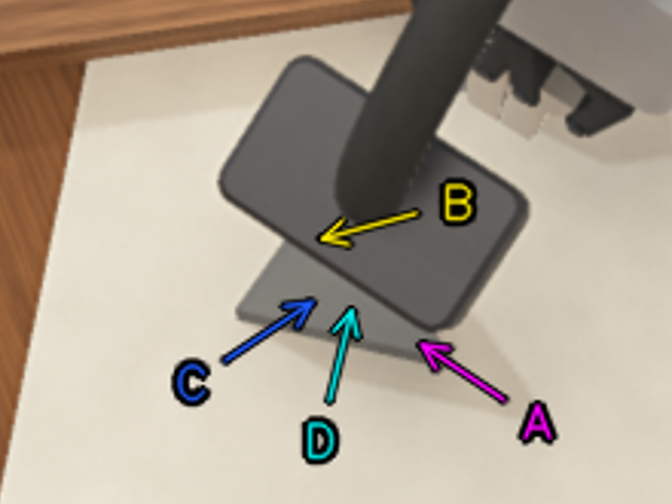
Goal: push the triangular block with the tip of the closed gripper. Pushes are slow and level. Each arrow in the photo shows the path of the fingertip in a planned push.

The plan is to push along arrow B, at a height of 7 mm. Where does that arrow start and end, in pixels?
From (416, 213) to (322, 238)

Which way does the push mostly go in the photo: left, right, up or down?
left

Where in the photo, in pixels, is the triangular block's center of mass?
(338, 288)

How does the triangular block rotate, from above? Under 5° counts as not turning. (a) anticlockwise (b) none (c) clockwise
a
